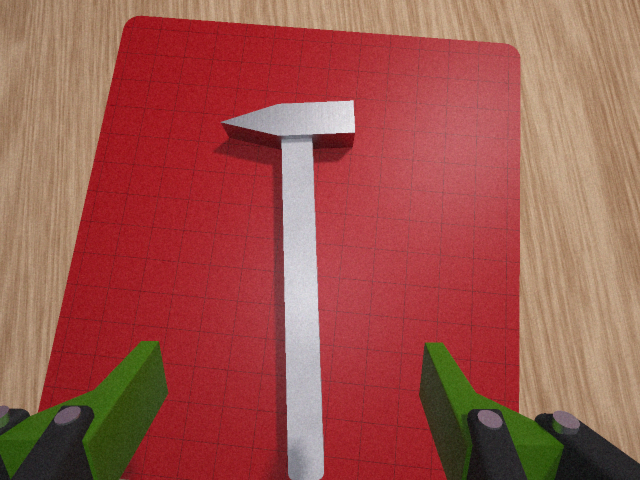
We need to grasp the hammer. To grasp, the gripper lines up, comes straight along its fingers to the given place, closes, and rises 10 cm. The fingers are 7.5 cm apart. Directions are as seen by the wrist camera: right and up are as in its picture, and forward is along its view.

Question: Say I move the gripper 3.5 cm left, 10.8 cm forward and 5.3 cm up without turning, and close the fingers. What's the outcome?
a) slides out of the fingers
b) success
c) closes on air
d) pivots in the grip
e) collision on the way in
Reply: e

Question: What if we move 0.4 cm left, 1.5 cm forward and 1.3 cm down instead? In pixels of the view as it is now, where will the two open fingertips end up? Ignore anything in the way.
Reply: [171, 390] and [397, 392]

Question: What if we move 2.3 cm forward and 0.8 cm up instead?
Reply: [192, 322] and [404, 323]

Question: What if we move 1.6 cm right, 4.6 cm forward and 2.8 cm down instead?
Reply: [249, 396] and [428, 397]

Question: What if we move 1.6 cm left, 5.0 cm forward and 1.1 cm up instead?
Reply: [175, 301] and [350, 301]
